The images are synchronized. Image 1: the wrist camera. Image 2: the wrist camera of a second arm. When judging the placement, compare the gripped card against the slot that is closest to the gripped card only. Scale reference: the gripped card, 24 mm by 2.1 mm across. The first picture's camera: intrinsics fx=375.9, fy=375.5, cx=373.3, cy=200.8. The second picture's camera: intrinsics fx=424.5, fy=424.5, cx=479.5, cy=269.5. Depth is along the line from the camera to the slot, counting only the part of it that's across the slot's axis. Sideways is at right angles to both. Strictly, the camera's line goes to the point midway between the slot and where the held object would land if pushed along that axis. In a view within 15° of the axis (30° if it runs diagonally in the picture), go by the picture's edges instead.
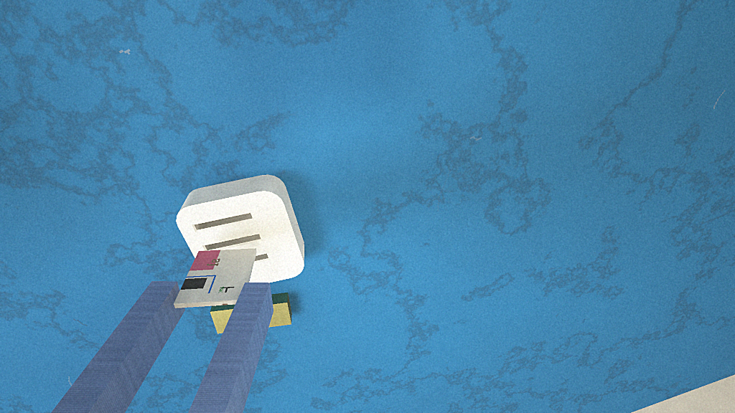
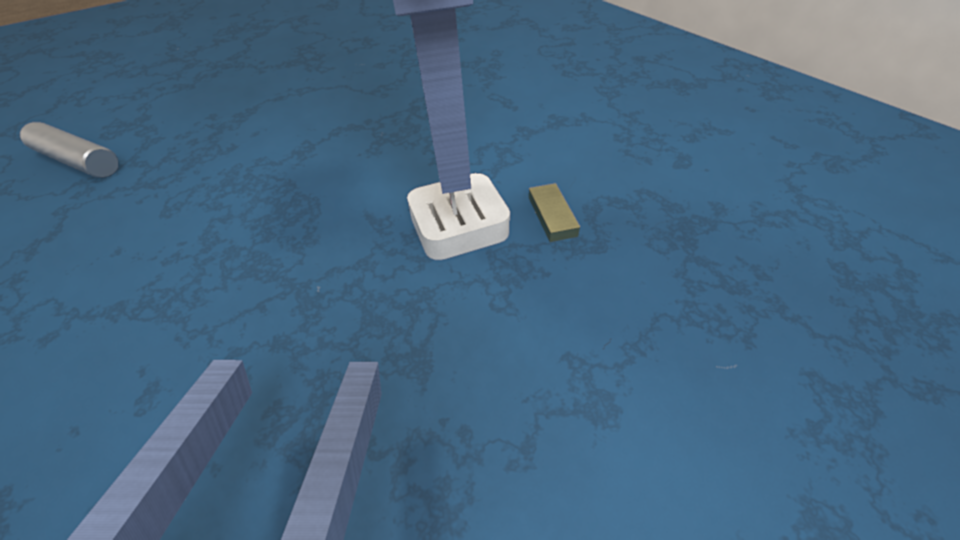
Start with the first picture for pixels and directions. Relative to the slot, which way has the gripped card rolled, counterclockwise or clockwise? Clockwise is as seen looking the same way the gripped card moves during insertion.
clockwise
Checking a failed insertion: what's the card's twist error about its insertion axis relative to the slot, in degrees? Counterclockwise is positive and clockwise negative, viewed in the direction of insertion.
-10.9°
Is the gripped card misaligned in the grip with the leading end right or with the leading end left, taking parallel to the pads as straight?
left
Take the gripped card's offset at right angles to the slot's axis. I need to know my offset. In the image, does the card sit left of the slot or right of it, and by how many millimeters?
Left of it, 0.9 mm
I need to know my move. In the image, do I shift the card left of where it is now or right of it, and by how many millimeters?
Right of it, 0.9 mm
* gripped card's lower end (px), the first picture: (228, 251)
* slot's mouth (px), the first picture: (232, 243)
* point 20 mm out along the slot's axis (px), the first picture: (224, 272)
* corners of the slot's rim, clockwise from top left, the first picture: (204, 246), (258, 234), (260, 239), (206, 251)
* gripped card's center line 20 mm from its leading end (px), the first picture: (217, 282)
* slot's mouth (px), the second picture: (456, 210)
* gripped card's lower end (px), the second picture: (452, 200)
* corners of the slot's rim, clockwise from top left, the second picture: (446, 197), (451, 196), (466, 223), (461, 225)
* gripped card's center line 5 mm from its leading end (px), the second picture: (451, 193)
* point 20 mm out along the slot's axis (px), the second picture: (453, 181)
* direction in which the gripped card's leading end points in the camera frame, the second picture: [0.06, 0.62, 0.78]
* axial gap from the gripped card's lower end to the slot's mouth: 8.0 mm
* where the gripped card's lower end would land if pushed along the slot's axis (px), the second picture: (453, 211)
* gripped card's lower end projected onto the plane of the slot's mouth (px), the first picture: (231, 240)
